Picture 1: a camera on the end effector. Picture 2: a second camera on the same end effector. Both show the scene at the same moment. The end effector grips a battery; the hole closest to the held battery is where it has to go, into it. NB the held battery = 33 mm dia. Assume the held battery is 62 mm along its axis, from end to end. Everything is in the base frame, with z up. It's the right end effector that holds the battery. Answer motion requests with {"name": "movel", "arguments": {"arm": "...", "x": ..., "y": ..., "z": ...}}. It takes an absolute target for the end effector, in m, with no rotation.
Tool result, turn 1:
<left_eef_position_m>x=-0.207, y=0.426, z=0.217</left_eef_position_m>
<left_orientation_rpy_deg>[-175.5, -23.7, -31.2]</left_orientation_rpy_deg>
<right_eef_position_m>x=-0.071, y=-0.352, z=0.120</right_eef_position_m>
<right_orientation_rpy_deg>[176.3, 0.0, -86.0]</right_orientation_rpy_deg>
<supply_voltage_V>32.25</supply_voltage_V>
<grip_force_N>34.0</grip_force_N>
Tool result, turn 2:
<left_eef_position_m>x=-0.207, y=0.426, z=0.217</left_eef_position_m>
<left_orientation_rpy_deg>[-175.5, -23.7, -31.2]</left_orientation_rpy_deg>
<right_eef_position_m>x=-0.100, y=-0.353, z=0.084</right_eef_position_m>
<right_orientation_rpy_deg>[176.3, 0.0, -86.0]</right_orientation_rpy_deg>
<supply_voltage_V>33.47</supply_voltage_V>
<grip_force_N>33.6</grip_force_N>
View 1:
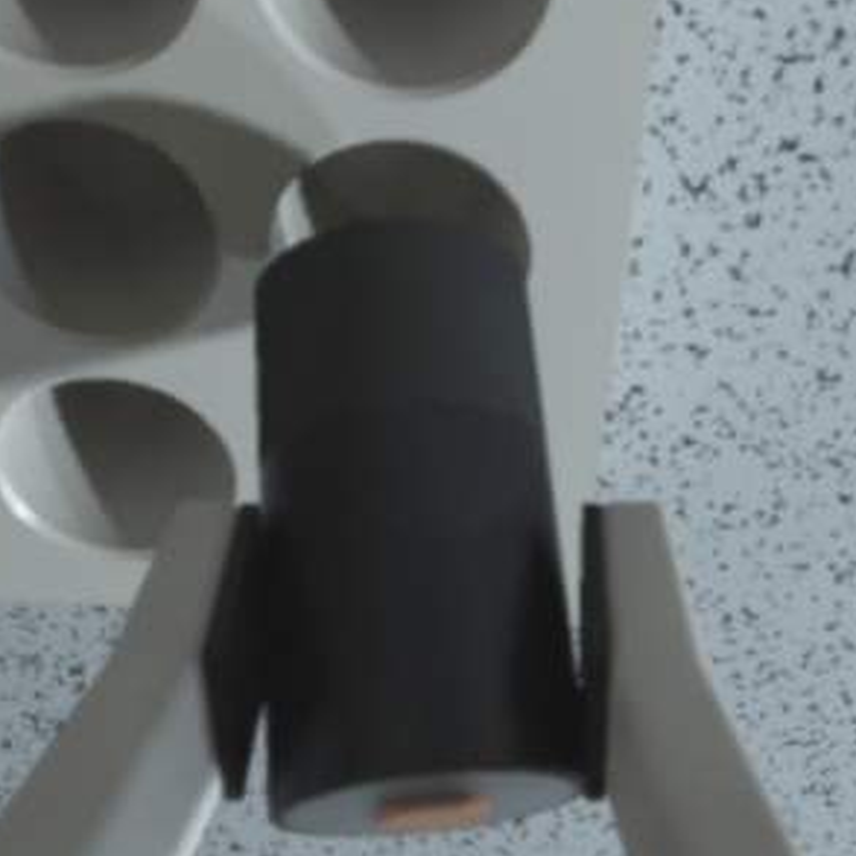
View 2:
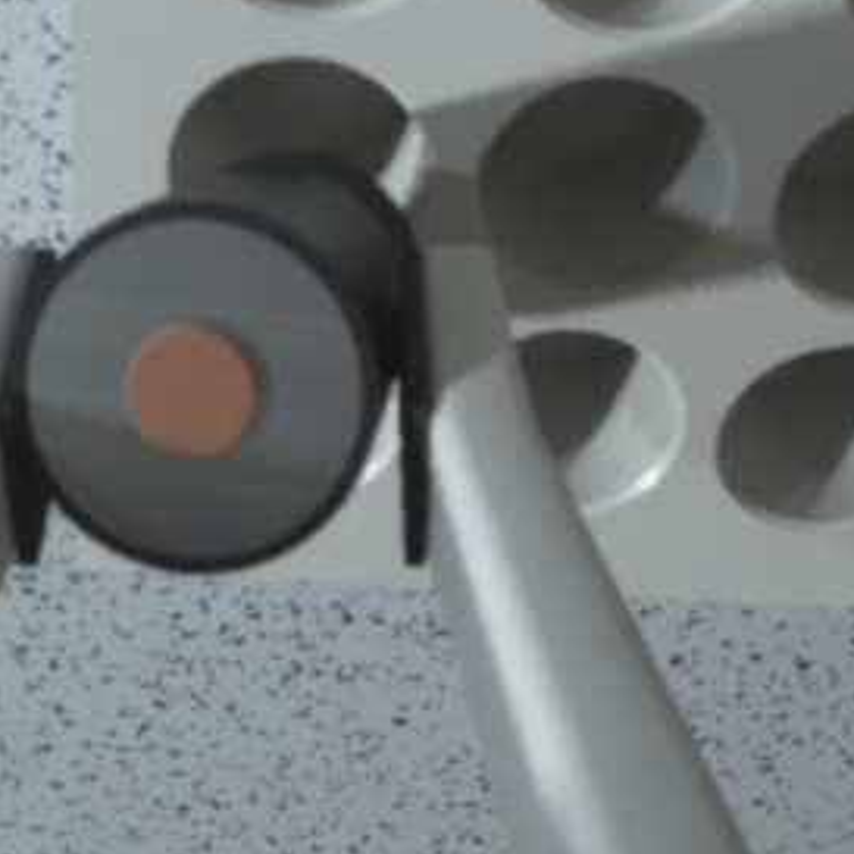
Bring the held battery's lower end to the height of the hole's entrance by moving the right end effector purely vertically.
{"name": "movel", "arguments": {"arm": "right", "x": -0.100, "y": -0.353, "z": 0.068}}
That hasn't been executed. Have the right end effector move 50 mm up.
{"name": "movel", "arguments": {"arm": "right", "x": -0.100, "y": -0.353, "z": 0.134}}
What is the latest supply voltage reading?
33.47 V
